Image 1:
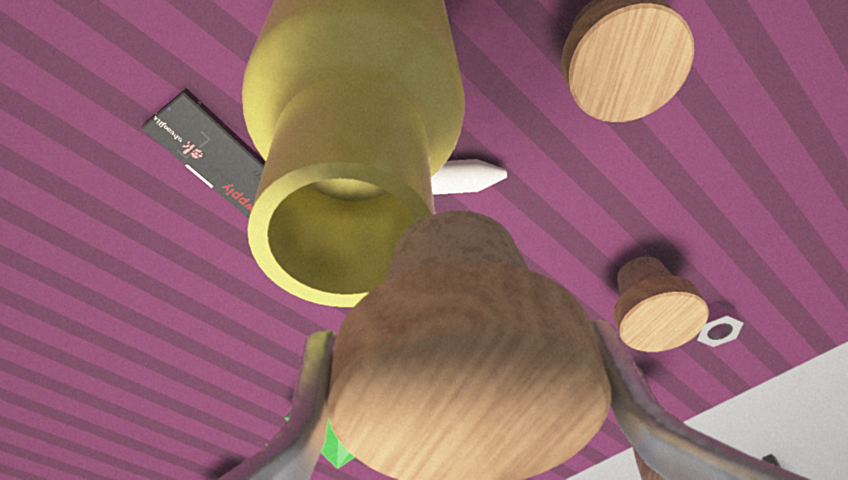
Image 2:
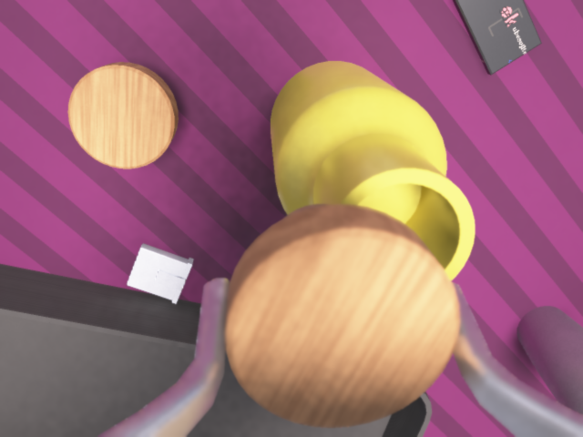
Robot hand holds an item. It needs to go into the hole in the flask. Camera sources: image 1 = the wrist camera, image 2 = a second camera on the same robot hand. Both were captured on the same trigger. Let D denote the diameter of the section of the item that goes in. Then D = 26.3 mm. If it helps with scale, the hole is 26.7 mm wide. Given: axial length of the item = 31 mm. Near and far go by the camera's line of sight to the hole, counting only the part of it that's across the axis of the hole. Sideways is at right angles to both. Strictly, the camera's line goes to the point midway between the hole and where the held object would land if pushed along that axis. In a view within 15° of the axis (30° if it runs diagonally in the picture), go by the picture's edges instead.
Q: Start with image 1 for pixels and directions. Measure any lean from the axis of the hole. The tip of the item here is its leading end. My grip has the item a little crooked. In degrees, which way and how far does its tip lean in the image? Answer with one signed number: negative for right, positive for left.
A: -2°

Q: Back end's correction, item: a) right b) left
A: a

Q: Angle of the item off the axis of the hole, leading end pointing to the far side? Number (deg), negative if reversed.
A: 0

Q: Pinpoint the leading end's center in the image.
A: [454, 259]

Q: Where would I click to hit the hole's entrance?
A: [344, 241]

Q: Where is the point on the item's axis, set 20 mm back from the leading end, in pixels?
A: [463, 351]

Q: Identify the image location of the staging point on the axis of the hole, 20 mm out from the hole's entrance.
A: [336, 326]

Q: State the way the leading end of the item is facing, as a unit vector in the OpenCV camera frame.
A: [-0.02, -0.64, 0.77]

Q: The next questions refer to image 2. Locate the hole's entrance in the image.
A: [401, 240]

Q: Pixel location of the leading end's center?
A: [318, 250]

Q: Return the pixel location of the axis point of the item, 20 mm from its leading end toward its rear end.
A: [333, 301]

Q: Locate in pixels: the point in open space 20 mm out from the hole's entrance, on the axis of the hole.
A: [428, 285]

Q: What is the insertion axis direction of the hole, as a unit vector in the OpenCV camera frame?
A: [-0.06, -0.38, 0.92]

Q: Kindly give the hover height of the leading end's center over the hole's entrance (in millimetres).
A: 5.9

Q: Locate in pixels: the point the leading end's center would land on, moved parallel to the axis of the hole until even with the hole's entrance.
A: [315, 239]

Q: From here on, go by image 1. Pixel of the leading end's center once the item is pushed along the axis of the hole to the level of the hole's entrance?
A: [452, 237]

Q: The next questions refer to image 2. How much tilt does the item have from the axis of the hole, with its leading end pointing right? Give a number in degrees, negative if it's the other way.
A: -1

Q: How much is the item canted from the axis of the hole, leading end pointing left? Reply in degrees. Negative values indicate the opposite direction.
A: 1
